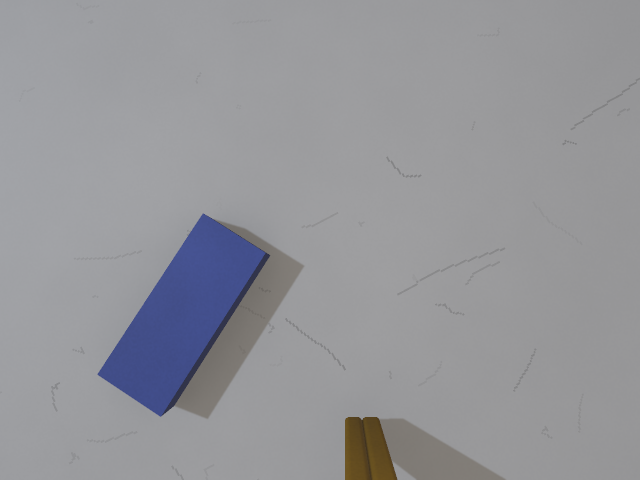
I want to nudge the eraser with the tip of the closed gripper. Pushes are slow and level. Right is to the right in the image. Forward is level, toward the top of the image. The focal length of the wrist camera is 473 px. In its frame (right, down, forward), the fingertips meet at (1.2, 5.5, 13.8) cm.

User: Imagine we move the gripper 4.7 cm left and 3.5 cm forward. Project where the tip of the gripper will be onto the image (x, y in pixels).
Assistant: (205, 306)

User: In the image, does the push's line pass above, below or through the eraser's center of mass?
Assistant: Above it

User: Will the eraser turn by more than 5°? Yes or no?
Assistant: Yes

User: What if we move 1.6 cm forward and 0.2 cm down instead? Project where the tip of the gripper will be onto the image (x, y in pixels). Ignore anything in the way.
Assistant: (361, 370)
